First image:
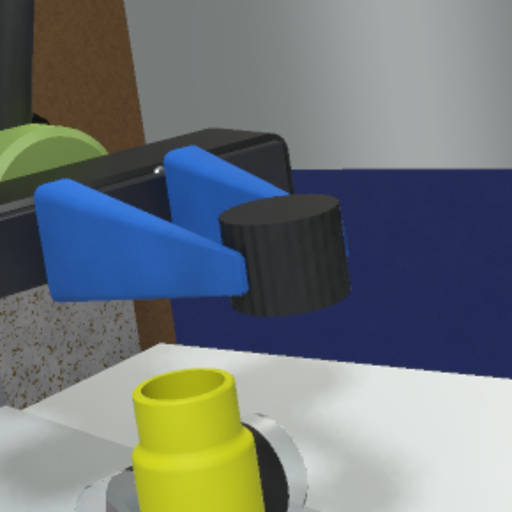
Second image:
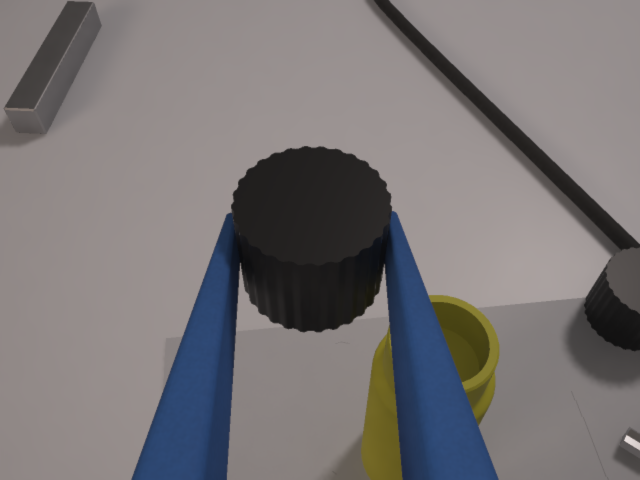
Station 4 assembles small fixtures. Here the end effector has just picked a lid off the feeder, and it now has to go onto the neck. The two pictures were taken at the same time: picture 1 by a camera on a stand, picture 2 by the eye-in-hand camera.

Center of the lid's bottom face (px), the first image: [291, 297]
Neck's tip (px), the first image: [182, 384]
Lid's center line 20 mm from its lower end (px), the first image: [280, 221]
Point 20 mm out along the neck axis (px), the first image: [171, 307]
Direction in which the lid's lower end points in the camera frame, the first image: [0.15, 0.98, 0.14]
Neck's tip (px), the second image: [443, 341]
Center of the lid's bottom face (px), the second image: [312, 271]
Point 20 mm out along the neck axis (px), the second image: [457, 294]
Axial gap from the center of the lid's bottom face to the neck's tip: 15.8 mm
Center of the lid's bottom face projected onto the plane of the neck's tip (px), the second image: [313, 309]
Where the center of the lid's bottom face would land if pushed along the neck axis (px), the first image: [299, 356]

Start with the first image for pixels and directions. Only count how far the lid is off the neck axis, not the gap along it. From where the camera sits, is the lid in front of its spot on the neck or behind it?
behind

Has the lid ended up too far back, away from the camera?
Yes

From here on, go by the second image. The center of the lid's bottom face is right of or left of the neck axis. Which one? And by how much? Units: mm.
Left, 31.2 mm

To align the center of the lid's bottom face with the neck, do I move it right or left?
Right
